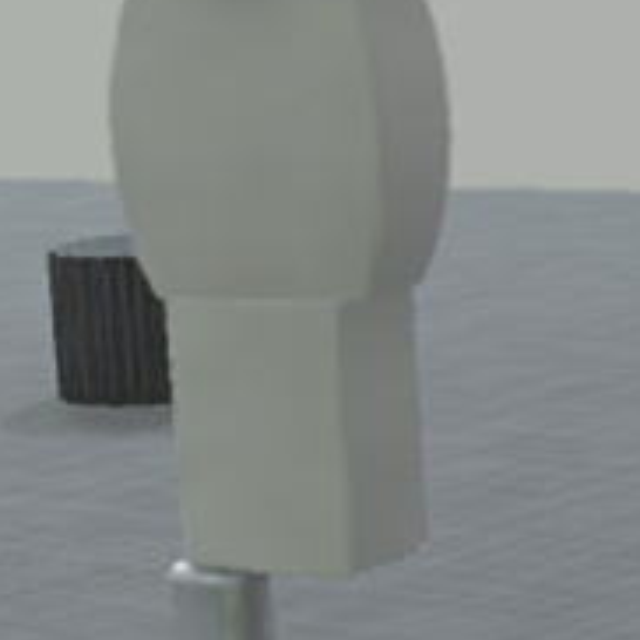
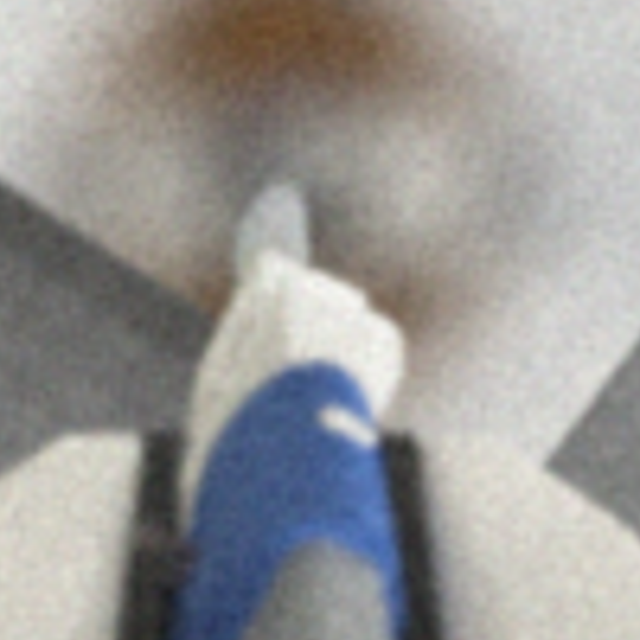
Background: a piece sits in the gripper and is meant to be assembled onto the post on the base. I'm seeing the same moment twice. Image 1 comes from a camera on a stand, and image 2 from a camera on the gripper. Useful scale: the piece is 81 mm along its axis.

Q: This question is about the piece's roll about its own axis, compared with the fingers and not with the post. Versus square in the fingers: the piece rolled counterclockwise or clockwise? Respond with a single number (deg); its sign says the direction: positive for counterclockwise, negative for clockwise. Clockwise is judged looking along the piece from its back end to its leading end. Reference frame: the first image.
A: -26
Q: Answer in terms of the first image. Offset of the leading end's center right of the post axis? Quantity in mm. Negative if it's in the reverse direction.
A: 5.4
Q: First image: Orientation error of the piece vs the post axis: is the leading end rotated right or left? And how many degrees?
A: 0 degrees
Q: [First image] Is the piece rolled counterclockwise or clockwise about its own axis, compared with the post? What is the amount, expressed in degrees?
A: 8 degrees counterclockwise
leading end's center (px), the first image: [307, 557]
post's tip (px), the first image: [217, 566]
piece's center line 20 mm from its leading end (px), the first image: [284, 234]
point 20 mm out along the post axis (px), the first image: [194, 244]
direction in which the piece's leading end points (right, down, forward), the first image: [0.10, 0.98, 0.17]
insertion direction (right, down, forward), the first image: [0.10, 0.98, 0.17]
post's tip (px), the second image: [269, 271]
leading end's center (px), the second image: [281, 336]
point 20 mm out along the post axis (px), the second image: [267, 330]
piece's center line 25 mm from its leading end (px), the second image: [280, 426]
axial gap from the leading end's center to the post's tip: 0.1 mm
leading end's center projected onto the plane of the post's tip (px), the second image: [281, 335]
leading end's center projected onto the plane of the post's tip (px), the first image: [307, 559]
